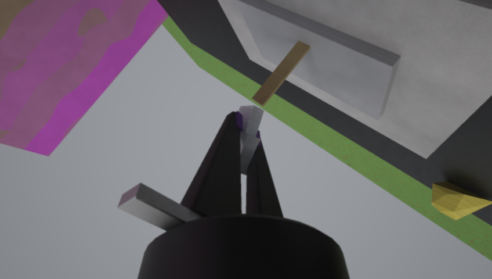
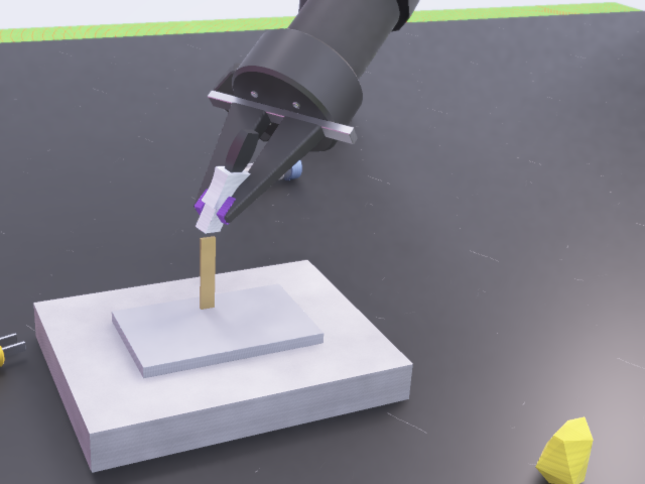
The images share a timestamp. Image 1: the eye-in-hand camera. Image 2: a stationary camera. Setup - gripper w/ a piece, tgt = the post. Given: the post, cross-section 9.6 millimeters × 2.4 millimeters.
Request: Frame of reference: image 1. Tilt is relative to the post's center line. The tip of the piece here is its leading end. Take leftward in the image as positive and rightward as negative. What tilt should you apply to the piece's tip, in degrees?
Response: -21°
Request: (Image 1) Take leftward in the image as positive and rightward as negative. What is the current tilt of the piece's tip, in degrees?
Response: 21°
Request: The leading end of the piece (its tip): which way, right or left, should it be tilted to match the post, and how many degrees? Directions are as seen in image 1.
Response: Right, 21°
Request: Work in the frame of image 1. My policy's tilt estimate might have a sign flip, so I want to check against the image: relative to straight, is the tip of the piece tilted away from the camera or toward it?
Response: The tip is tilted away from the camera.
